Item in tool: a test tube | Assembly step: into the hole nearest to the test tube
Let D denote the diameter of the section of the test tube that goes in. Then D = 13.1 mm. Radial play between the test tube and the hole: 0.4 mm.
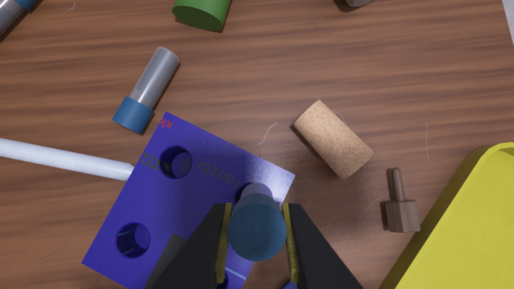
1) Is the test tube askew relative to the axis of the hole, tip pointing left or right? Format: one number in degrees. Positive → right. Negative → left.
0
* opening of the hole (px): (250, 200)
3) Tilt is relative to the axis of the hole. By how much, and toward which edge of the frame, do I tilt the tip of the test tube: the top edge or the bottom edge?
11° toward the bottom edge
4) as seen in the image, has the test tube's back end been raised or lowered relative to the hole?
it's been lowered.
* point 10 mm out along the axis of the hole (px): (250, 200)
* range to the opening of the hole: 13.4 cm
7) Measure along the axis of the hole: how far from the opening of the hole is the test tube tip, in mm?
Can't tell exactly when looking along the axis: roughly 0 to 10 mm. A side view would help.
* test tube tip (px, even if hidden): (256, 197)
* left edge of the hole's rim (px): (234, 200)
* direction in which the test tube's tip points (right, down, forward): [0.00, -0.03, 1.00]
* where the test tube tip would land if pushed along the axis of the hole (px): (256, 197)
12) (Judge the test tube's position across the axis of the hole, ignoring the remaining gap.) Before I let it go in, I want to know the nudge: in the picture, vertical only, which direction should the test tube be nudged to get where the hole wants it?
Down
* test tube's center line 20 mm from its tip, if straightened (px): (256, 198)
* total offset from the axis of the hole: 2.9 mm
